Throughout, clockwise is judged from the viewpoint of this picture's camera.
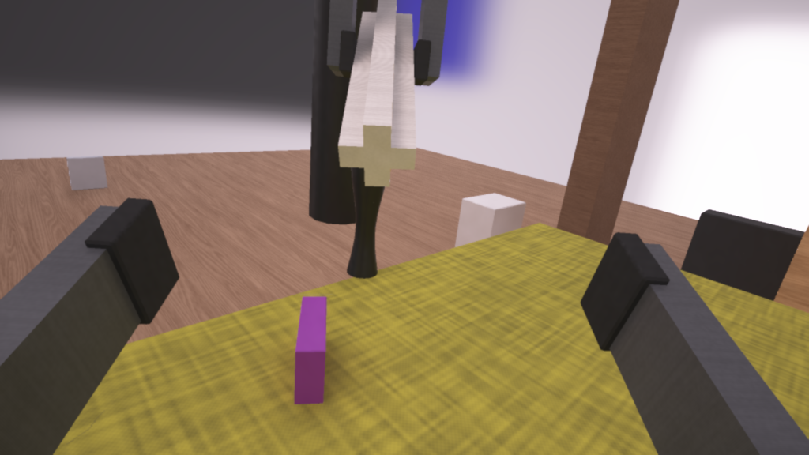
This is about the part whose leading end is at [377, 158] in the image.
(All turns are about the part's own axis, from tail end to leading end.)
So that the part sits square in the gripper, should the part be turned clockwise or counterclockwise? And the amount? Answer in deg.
Clockwise, 4.0°
